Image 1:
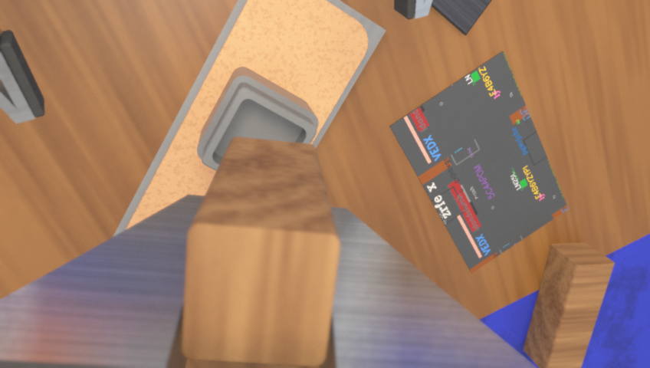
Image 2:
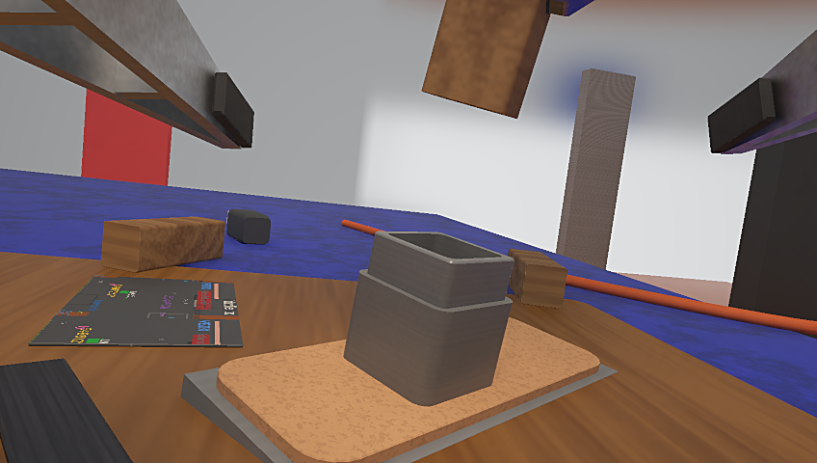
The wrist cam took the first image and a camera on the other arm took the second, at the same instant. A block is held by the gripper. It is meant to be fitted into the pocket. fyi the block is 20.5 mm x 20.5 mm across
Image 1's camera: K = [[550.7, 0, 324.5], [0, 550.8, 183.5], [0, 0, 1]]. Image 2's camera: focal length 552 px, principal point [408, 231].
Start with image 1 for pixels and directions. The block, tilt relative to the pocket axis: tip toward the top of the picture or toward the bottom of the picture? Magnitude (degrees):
3° down
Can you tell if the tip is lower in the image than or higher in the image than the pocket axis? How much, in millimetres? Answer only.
0.0 mm
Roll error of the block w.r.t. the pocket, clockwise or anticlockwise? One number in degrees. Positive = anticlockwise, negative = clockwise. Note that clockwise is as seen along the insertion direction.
24
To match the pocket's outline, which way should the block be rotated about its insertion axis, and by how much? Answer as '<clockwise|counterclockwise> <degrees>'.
clockwise 24
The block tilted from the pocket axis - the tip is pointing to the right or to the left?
Right
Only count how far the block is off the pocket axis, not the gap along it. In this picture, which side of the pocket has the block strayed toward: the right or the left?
It has strayed toward the right.
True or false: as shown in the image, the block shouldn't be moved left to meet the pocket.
False
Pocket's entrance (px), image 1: [259, 145]
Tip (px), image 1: [270, 181]
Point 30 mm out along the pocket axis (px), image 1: [264, 175]
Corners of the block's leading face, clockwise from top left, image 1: [230, 135], [316, 144], [307, 224], [224, 217]
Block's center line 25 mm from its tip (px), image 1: [267, 215]
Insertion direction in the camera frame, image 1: [-0.15, -0.32, 0.94]
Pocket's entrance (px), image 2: [445, 245]
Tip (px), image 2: [471, 105]
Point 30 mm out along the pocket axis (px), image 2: [471, 126]
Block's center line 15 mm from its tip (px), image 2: [489, 42]
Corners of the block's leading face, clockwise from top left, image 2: [419, 90], [504, 114], [518, 119], [444, 98]
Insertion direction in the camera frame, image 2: [-0.20, 0.96, 0.17]
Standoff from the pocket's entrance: 34.8 mm
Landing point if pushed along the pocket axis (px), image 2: [441, 244]
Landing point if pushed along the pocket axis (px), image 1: [263, 145]
